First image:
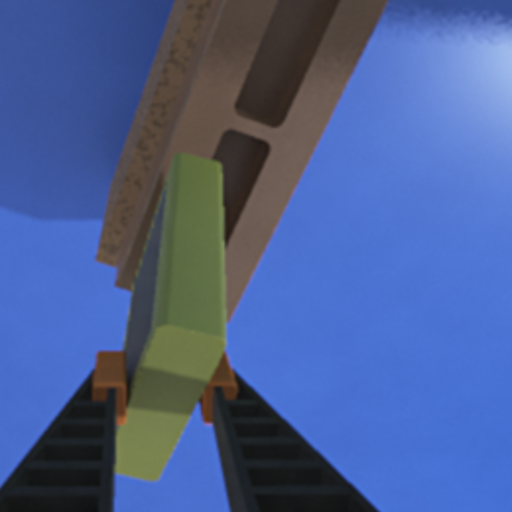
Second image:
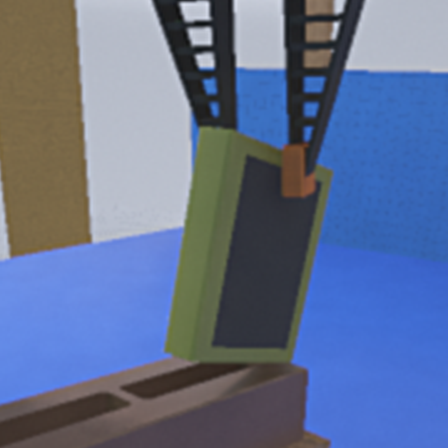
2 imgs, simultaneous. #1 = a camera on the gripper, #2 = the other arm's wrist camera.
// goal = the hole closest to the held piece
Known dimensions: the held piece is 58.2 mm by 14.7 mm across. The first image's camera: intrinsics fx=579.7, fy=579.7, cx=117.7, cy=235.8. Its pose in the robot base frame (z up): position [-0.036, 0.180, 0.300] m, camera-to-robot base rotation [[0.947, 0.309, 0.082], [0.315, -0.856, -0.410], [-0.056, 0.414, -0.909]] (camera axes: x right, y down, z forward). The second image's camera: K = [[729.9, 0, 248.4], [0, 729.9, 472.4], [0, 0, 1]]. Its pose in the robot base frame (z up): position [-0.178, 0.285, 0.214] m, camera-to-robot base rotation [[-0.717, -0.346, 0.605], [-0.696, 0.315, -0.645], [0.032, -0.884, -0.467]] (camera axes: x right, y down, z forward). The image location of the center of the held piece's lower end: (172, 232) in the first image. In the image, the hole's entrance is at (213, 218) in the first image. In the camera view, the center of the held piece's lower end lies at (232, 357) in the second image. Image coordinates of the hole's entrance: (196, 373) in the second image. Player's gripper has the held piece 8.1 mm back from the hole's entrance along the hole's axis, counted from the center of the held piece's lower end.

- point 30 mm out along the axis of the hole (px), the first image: (222, 259)
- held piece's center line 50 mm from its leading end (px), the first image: (162, 352)
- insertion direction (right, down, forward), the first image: [0.06, -0.41, 0.91]
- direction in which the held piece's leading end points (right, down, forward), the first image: [0.12, -0.61, 0.78]
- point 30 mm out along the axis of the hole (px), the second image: (196, 291)
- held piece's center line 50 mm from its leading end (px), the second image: (260, 209)
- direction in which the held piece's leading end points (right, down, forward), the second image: [-0.20, 0.94, 0.29]
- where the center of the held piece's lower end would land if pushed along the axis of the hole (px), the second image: (231, 379)
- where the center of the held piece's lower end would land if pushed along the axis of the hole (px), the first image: (172, 222)

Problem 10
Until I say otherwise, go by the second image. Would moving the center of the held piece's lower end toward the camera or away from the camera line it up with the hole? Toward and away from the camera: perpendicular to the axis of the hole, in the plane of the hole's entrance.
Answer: away

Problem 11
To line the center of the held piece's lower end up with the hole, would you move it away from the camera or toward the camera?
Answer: away

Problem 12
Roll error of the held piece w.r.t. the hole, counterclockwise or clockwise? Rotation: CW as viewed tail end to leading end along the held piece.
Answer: counterclockwise

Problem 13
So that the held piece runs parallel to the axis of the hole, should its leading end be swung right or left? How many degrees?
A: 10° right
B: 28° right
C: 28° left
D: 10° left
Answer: A

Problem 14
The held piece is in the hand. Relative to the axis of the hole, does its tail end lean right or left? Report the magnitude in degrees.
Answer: right, 10°

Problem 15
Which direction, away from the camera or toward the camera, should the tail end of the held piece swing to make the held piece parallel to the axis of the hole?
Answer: toward

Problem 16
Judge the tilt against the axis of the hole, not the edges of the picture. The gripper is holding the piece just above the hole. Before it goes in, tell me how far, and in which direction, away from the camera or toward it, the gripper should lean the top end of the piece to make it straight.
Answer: 10 degrees, toward the camera

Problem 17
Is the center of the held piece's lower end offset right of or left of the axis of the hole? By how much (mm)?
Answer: right, 12.7 mm

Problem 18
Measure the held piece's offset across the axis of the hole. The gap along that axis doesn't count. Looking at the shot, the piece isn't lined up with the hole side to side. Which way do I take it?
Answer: Left

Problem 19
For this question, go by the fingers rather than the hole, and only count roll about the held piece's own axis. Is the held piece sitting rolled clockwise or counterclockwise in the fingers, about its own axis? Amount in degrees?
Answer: clockwise, 14°
